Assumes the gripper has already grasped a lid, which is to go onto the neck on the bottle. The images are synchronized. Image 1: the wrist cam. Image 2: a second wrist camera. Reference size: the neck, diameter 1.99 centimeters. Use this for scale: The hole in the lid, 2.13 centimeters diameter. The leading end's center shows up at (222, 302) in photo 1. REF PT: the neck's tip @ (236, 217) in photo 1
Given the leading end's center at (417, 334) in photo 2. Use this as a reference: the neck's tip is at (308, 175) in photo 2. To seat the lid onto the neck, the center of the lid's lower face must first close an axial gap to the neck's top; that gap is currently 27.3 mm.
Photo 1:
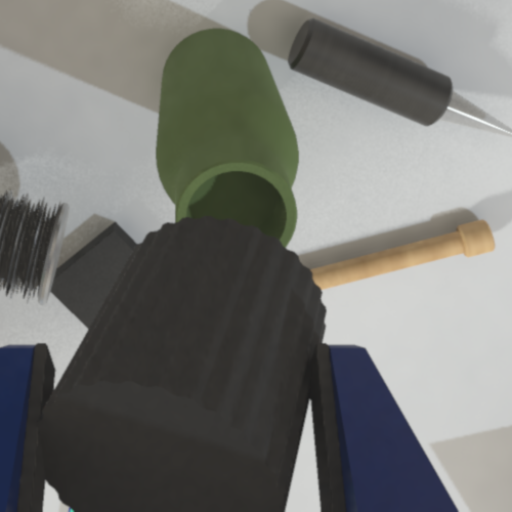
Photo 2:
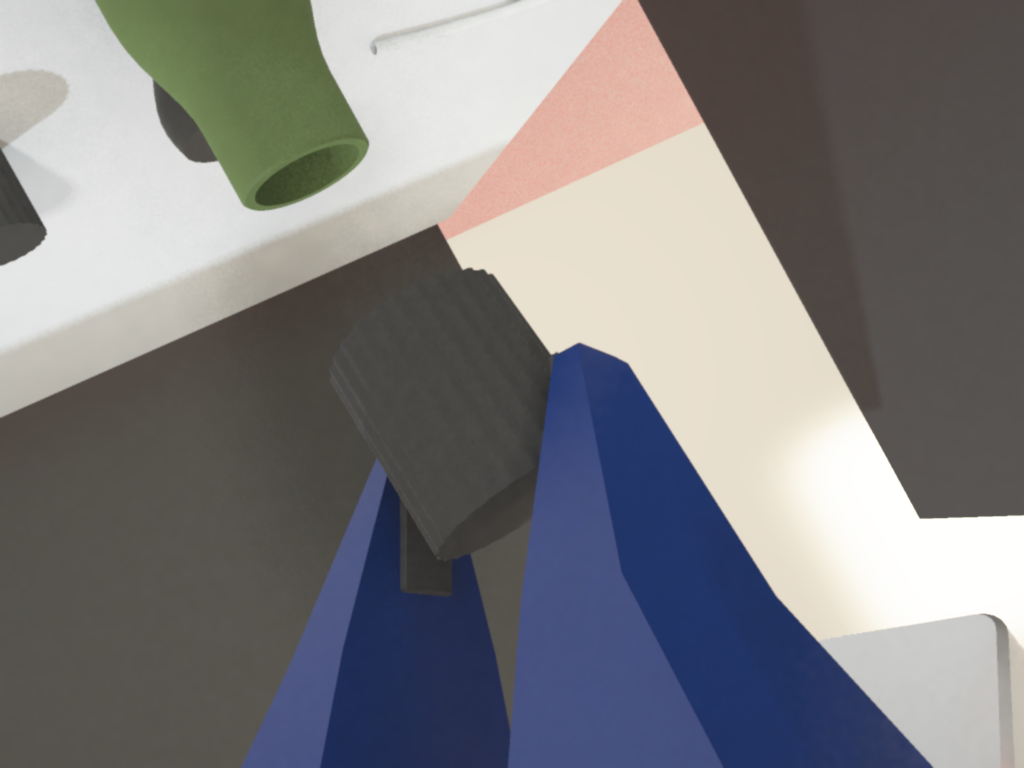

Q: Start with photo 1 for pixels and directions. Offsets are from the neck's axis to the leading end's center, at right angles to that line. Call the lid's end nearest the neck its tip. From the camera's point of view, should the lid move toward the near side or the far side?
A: Toward the far side.
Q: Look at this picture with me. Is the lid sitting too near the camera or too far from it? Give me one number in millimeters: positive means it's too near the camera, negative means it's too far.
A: +0.8 mm
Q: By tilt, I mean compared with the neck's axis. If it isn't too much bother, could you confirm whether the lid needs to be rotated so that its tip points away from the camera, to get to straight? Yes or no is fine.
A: Yes
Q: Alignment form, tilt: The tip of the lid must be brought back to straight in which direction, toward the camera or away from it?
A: The tip must be brought back 9.4° away from the camera.
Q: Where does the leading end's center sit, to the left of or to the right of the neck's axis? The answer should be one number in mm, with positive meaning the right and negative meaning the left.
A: -3.4
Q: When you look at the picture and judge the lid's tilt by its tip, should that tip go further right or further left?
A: The tip should go further left.
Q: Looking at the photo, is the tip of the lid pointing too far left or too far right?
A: It's pointing too far right.
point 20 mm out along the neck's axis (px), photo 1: (245, 277)
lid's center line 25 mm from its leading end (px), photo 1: (163, 454)
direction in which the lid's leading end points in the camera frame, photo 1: [0.29, -0.47, 0.84]
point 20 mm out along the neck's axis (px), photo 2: (376, 299)
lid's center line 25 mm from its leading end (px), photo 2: (513, 480)
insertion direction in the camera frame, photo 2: [-0.48, -0.88, -0.02]
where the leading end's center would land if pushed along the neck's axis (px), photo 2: (322, 162)
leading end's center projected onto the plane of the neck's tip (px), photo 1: (215, 216)
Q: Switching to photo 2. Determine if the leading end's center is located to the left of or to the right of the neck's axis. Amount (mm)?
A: right, 2.6 mm
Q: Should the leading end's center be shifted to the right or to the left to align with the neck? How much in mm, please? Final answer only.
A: left, 2.6 mm
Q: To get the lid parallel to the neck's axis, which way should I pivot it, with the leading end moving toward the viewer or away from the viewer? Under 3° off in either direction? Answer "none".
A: toward
